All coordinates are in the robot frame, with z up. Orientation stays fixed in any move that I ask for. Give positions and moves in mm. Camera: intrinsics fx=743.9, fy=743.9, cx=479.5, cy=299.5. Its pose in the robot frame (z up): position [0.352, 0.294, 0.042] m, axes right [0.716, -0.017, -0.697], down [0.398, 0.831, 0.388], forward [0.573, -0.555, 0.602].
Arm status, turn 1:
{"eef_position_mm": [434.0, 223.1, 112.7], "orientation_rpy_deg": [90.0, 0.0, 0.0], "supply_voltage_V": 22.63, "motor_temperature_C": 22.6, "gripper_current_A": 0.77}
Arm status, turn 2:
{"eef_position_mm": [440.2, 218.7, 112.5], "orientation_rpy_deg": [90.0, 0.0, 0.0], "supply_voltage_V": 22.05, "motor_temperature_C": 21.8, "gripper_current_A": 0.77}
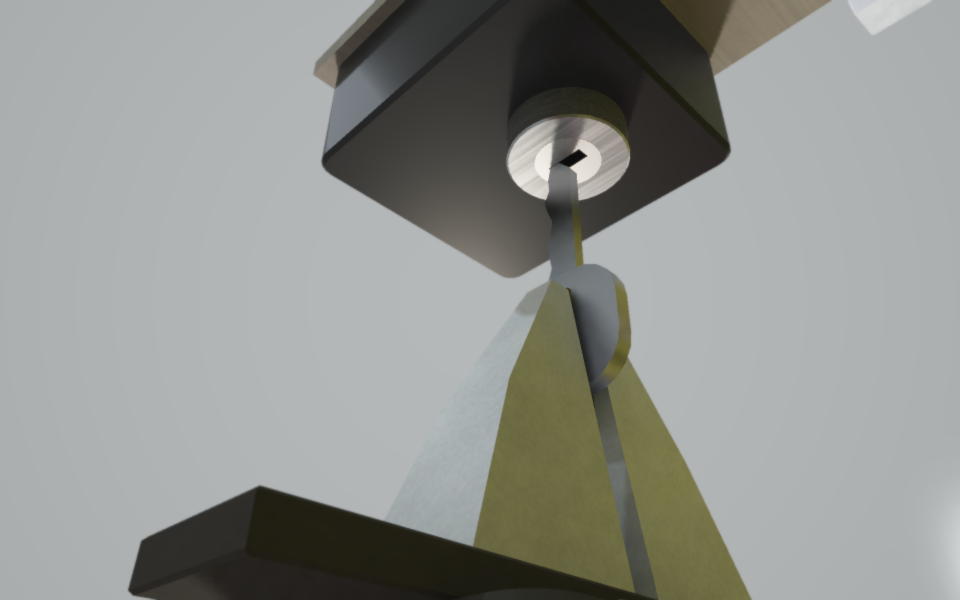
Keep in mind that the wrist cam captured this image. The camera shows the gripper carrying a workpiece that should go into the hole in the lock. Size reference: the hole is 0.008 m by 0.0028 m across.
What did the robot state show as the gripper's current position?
[440.2, 218.7, 112.5]
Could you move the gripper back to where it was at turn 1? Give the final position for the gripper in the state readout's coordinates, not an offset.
[434.0, 223.1, 112.7]
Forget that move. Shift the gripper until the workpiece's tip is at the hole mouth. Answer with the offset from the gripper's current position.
[0.2, -0.2, -2.5]
